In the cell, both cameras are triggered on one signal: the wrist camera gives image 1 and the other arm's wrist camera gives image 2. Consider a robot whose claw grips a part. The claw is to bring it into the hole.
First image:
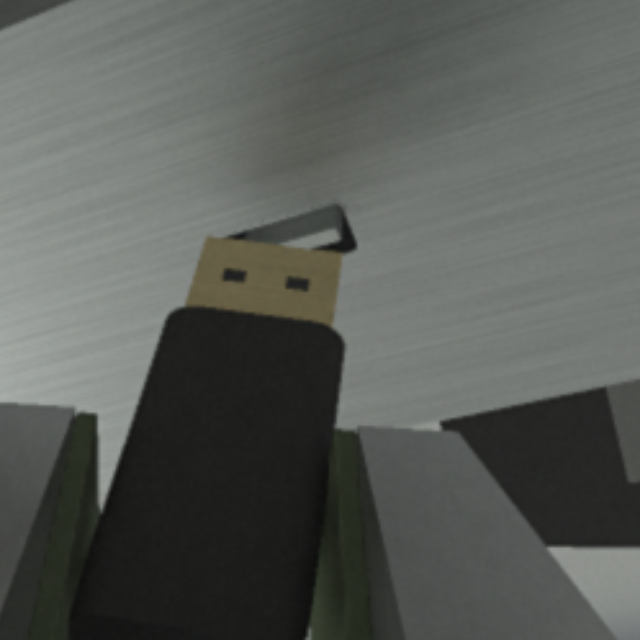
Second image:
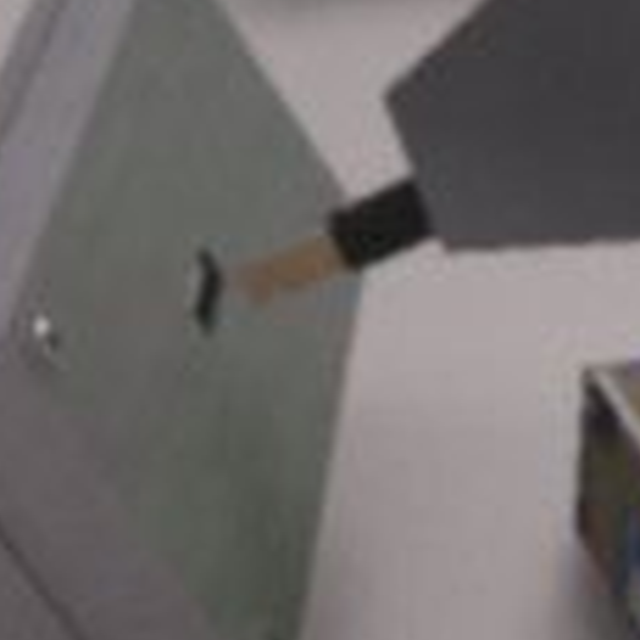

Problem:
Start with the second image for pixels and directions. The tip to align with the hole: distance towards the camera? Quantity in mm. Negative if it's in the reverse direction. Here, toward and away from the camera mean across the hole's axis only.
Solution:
0.5
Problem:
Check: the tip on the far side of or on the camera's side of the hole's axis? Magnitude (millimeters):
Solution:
0.5 mm to the far side
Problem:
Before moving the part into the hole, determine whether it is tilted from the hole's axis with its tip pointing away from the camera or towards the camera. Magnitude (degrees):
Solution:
0 degrees
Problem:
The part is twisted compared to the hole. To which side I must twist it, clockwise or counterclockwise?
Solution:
Counterclockwise
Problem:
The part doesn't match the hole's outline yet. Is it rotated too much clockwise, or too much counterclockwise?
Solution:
It's rotated too much clockwise.
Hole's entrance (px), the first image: (285,244)
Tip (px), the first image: (272,264)
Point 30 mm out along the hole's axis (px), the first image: (240,467)
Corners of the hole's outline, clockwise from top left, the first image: (212,240), (340,201), (359,249), (234,284)
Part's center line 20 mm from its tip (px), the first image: (238,412)
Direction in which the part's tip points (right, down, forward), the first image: [0.18, -0.64, 0.74]
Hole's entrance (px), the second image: (204,289)
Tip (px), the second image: (263,282)
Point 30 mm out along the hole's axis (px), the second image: (429,179)
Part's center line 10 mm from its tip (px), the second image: (338,246)
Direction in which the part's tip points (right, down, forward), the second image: [-0.85, 0.42, 0.31]
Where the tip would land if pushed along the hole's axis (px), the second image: (214,305)
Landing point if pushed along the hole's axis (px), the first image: (280,224)
